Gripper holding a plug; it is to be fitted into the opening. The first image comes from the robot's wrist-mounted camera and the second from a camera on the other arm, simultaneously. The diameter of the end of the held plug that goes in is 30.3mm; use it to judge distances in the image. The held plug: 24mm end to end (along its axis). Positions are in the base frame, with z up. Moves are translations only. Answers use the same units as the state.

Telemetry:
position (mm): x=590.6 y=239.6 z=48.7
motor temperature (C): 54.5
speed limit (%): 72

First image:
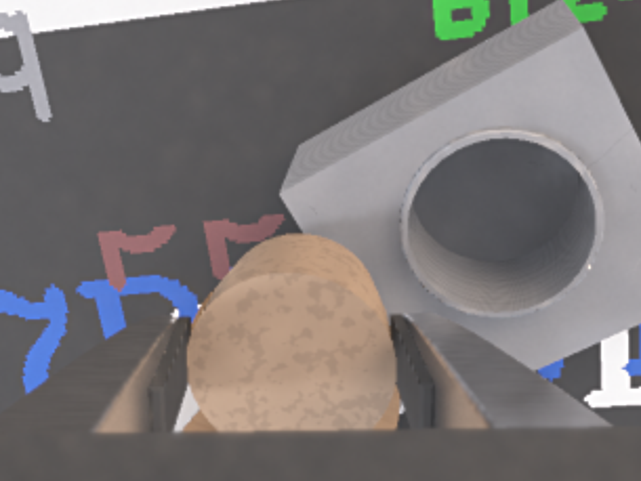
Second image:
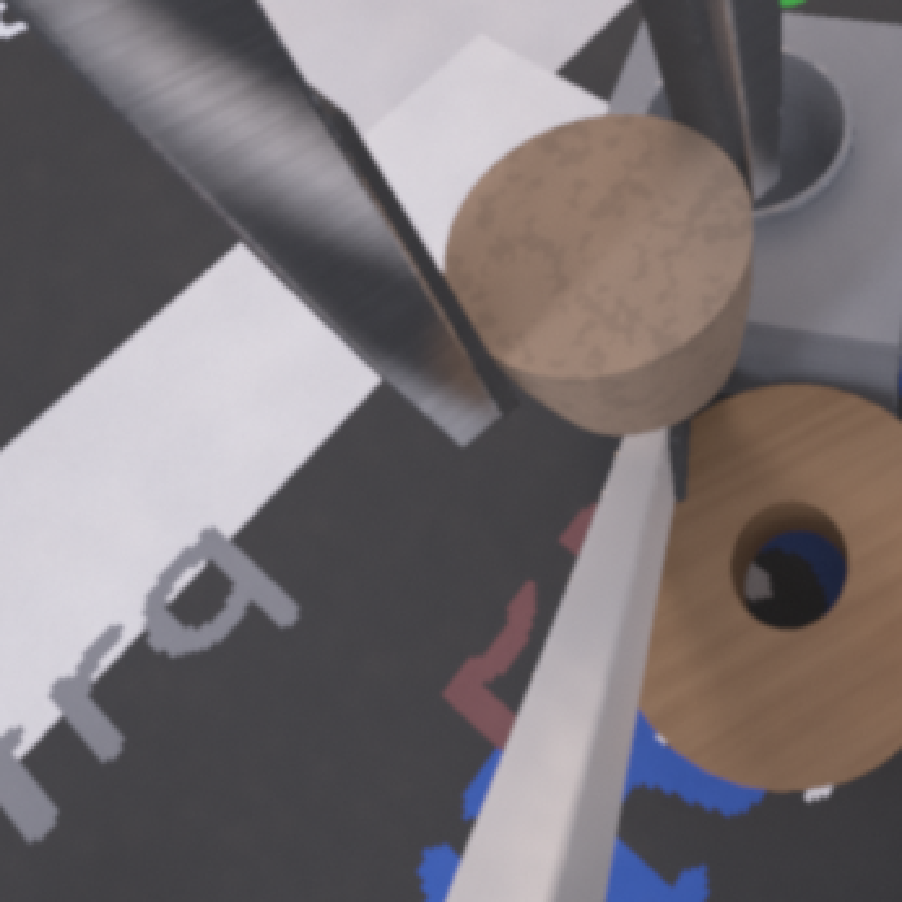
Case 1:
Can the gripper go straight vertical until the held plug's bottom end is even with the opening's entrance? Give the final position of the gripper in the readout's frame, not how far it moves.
x=590.6 y=239.6 z=45.6
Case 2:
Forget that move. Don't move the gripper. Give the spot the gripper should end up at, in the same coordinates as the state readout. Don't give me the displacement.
x=590.6 y=239.6 z=48.7
